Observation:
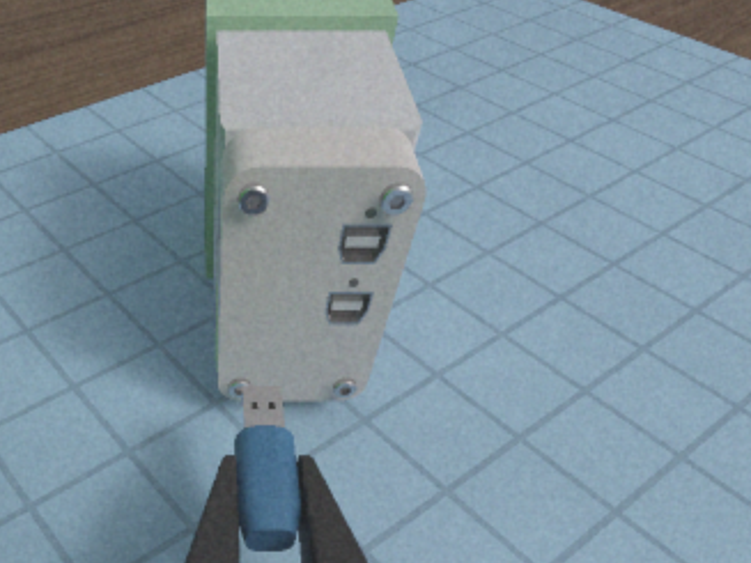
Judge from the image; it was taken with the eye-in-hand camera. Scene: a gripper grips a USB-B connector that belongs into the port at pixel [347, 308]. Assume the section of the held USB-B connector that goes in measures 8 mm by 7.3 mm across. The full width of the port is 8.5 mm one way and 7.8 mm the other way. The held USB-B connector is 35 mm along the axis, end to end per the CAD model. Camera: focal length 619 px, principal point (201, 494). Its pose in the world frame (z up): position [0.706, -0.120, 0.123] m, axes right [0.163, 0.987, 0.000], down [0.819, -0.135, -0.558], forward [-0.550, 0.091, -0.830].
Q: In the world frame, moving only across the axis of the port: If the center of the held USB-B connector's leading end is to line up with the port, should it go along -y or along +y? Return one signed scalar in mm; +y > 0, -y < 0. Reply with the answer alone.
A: 19

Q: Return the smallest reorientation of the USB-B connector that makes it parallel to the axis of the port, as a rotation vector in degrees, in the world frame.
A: [0, 0, 0]

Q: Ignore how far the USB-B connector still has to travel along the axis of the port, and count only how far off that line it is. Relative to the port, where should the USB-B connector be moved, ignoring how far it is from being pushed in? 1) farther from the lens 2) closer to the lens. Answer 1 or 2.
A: 2

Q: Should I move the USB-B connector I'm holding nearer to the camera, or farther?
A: I should move it nearer.

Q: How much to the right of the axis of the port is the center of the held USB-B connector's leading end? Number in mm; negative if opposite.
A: -21

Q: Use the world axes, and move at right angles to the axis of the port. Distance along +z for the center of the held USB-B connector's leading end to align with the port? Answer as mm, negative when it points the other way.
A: 10

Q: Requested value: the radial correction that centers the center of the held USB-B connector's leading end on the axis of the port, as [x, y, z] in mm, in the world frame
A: [3.1, 18.6, 9.7]

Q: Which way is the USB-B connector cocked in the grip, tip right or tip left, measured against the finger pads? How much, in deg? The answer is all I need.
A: 0°

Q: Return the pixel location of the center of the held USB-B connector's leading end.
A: (260, 397)

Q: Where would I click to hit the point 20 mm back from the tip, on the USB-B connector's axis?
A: (265, 473)

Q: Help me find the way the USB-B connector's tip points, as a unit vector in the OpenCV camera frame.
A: [0.00, -0.83, 0.56]

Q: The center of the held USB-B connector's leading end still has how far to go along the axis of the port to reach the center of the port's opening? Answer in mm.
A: 17 mm

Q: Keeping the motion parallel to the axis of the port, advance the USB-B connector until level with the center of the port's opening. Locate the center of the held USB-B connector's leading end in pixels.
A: (256, 342)

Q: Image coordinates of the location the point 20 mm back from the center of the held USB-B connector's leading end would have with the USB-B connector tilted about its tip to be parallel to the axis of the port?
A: (265, 473)
